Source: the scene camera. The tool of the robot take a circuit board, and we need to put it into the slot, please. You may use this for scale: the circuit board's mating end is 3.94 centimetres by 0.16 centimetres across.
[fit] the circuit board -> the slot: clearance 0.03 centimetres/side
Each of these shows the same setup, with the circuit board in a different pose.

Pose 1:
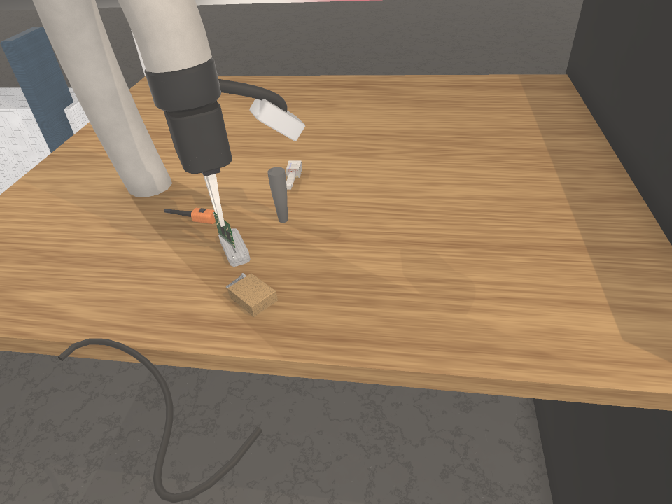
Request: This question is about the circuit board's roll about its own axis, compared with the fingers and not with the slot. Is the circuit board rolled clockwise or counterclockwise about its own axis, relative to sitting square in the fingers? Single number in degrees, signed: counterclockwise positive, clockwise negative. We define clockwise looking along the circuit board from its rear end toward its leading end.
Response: +16
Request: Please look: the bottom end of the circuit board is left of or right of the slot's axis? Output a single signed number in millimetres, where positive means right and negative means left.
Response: -5
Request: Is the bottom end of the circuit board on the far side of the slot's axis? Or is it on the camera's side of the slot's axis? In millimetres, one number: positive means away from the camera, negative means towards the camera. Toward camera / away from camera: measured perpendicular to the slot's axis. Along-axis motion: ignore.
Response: -1

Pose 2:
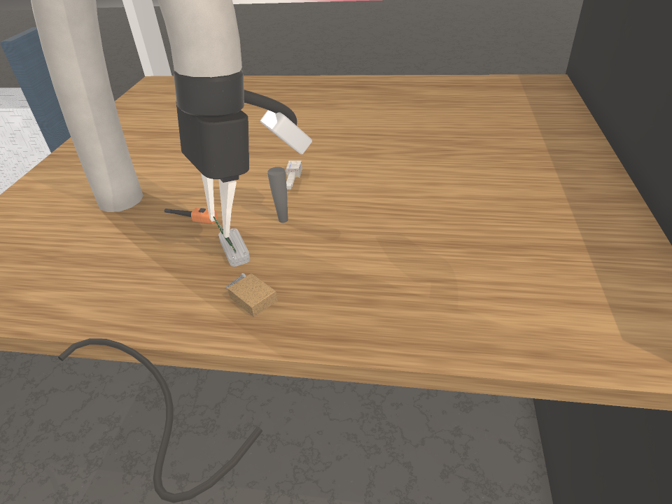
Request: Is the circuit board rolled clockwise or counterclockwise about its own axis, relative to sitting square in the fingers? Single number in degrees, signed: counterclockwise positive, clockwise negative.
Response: -7
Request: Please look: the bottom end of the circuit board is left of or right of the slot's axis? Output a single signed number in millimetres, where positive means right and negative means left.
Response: 0
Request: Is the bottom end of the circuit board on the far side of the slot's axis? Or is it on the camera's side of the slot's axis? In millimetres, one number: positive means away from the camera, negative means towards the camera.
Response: 0

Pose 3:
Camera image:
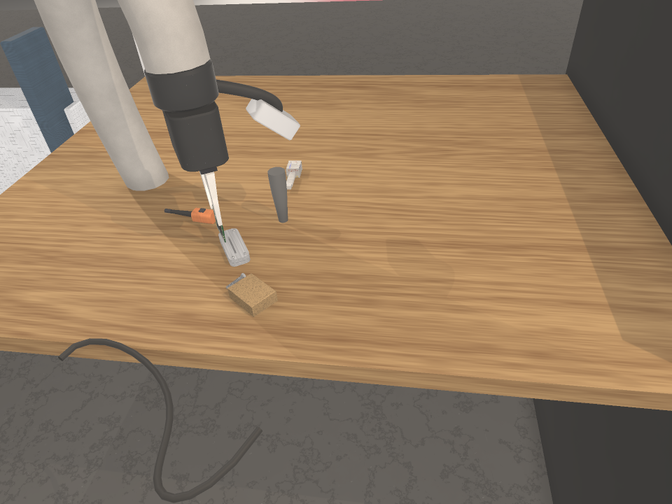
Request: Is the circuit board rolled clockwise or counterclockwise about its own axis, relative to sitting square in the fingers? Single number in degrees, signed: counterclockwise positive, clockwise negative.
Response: +2
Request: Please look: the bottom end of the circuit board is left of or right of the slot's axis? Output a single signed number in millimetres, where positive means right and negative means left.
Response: -10
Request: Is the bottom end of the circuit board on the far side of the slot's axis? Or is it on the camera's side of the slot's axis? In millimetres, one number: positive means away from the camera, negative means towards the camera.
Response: +25

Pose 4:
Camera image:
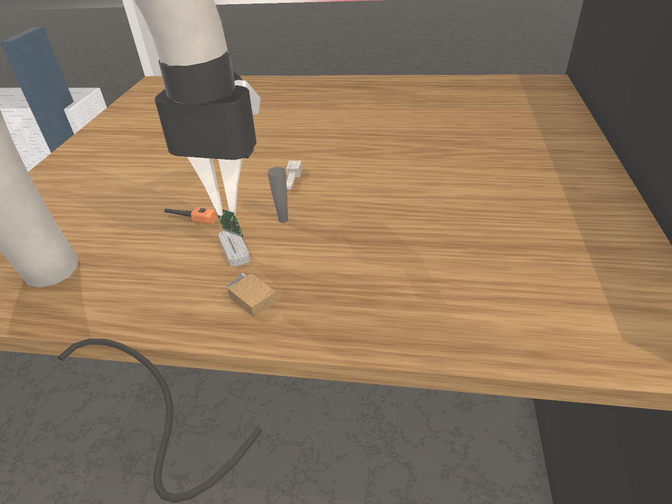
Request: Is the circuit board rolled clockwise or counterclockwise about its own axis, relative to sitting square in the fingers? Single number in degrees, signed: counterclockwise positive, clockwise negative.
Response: -28
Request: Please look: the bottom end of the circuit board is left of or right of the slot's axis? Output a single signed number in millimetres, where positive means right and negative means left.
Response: +6
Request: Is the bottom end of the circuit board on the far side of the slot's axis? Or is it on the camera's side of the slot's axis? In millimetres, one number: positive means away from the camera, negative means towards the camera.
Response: 0

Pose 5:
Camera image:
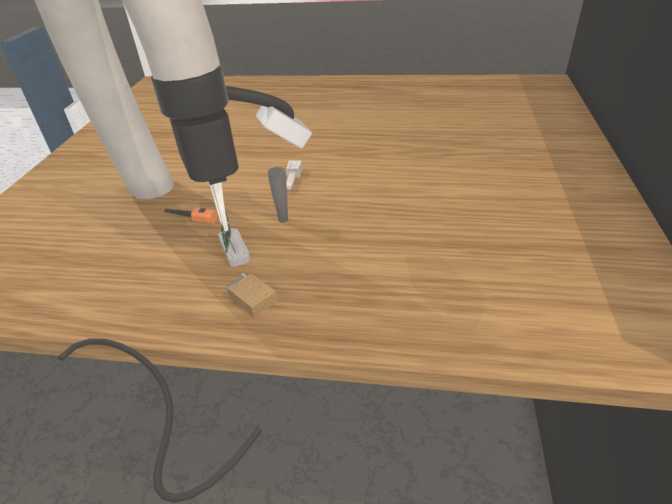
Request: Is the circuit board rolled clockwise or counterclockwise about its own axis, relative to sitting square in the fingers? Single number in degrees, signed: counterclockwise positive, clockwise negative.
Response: -23
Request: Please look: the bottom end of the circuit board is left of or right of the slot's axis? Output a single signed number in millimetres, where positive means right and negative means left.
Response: -3

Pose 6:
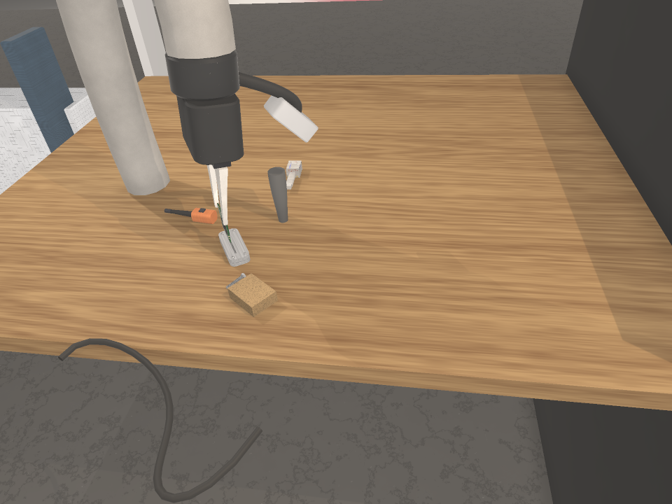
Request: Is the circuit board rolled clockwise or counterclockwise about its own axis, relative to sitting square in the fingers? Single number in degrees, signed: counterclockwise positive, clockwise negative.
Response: 0
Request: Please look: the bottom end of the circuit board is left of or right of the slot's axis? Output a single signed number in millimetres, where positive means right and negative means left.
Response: -3
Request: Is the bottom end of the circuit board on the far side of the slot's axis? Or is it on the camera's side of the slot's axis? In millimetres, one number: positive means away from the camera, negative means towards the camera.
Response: -2

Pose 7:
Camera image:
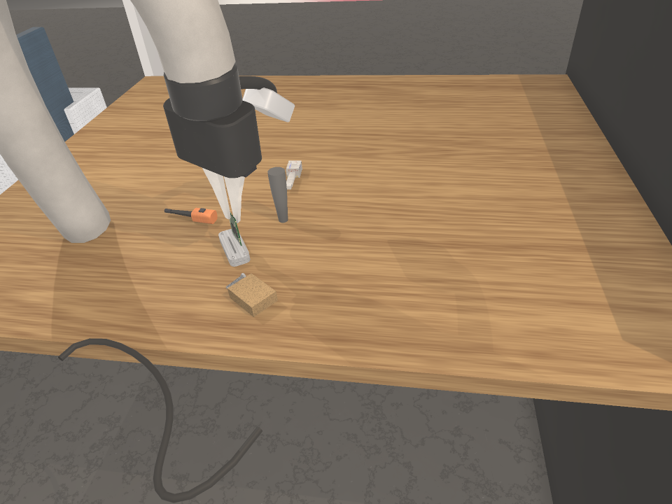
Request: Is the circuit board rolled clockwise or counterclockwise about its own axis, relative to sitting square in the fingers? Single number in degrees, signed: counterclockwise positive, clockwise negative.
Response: -32
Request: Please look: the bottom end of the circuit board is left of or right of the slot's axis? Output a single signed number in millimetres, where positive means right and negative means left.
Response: +8

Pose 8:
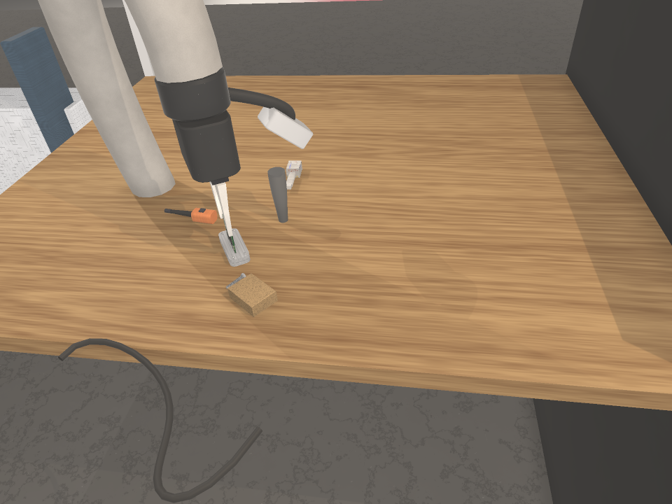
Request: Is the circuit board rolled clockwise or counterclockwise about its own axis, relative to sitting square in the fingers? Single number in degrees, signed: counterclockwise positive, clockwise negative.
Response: 0
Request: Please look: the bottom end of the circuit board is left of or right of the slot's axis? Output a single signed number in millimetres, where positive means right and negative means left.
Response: 0
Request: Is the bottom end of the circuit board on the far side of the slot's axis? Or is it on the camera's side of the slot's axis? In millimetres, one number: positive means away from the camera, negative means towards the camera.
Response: 0
